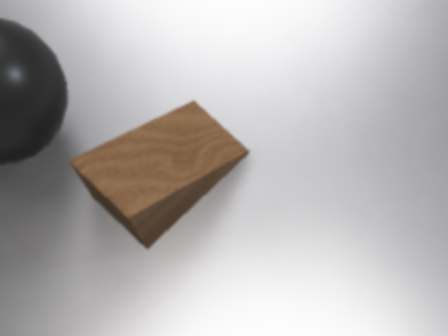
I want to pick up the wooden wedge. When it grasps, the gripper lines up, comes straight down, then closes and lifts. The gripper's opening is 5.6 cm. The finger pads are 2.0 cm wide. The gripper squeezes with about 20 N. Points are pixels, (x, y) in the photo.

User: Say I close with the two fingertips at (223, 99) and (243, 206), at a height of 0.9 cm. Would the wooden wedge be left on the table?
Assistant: Yes.
